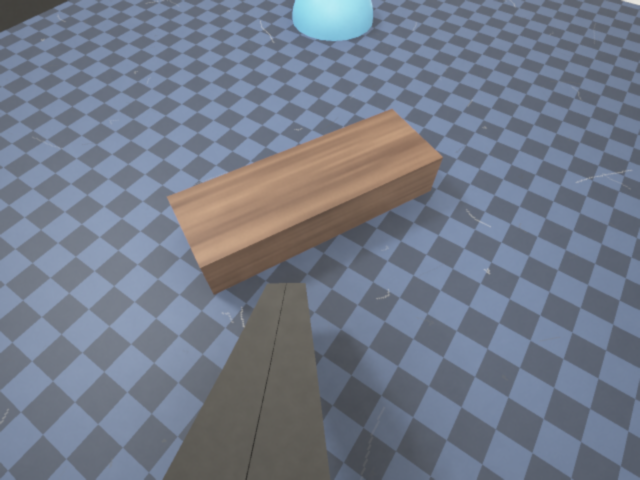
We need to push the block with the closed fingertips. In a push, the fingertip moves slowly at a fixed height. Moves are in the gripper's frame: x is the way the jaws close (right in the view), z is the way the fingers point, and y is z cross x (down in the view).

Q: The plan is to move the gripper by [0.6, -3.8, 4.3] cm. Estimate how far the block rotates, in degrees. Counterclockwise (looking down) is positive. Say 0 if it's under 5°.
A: -17

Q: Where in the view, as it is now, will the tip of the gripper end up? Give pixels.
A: [305, 181]
